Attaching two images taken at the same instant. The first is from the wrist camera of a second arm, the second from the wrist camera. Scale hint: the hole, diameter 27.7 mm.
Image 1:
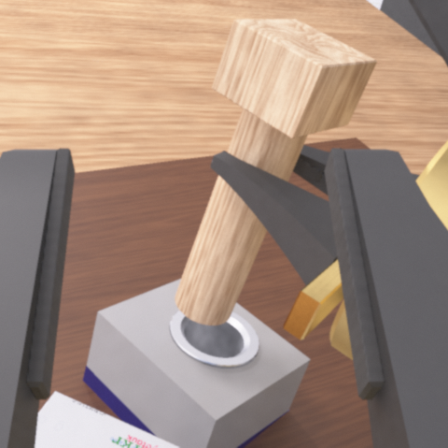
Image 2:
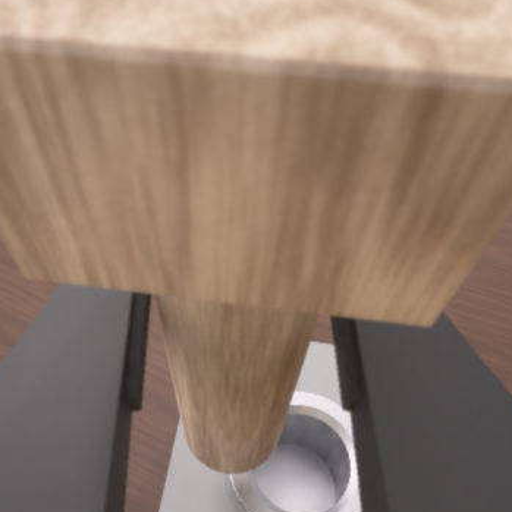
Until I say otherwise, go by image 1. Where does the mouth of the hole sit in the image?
(215, 332)
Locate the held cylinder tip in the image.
(203, 304)
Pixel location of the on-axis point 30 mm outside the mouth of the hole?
(233, 278)
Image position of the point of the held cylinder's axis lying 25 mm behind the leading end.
(222, 255)
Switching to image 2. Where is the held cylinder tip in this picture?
(232, 422)
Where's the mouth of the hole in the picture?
(301, 459)
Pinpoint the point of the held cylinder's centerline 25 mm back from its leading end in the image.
(234, 384)
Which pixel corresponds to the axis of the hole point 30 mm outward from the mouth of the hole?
(317, 418)
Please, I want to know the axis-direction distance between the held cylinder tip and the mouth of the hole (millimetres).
25.1
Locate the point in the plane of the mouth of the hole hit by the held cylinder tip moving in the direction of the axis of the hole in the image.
(230, 456)
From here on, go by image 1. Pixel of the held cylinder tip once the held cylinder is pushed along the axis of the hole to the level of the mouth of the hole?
(188, 351)
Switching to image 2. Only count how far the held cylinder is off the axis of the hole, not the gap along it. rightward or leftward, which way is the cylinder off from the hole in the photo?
leftward
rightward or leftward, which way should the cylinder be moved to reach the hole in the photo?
rightward
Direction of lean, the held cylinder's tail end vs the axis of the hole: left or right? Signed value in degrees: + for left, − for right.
-1
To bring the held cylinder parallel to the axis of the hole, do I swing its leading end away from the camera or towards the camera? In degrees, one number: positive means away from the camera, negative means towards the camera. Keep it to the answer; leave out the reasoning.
-4
